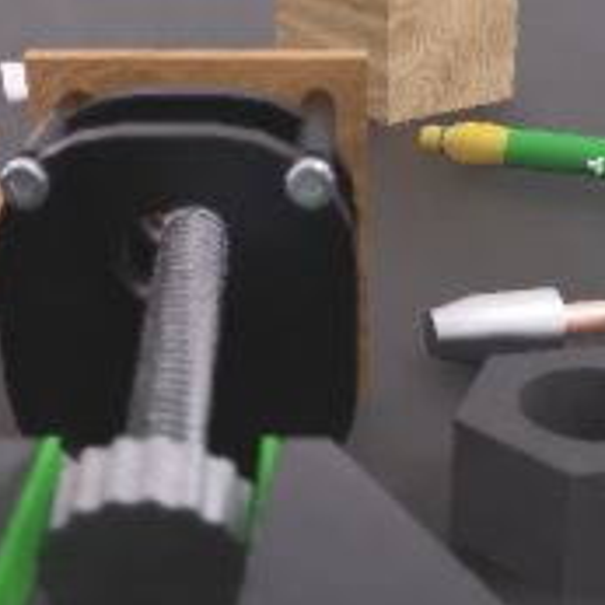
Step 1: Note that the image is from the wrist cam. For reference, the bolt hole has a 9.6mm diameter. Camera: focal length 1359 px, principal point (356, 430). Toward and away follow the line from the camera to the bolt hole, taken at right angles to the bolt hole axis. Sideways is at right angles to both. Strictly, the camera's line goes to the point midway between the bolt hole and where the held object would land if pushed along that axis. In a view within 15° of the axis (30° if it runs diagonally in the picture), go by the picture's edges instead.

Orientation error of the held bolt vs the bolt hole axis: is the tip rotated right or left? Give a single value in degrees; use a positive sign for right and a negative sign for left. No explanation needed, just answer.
-5
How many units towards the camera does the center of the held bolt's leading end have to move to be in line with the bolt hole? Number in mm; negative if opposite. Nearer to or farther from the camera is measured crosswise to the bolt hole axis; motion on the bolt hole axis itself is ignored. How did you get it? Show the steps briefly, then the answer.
Tip at (194, 234), bolt hole at (161, 255)
Gap along the axis ≈ 0.9 mm
Pushed straight in, it lands at (195, 231)
Its miss has a component of 33.7 px towards the camera
Scale that way ≈ 7.99 px/mm
Offset = 33.7 / 7.99 = 4.2 mm
Final answer: -4.2
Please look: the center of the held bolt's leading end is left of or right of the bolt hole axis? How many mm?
2.9 mm right
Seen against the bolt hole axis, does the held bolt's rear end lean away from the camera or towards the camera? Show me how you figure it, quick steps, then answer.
If it were straight, the held bolt would be seen about 21° from end-on
It's seen about 33° from end-on
Its rear end leans 33 - 21 = 12° away from the camera, so its tip points towards the camera
Final answer: Away
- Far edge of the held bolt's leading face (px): (185, 260)
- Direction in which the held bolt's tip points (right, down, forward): [-0.02, -0.65, 0.76]
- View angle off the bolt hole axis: 22°
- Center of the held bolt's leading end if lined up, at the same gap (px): (160, 258)
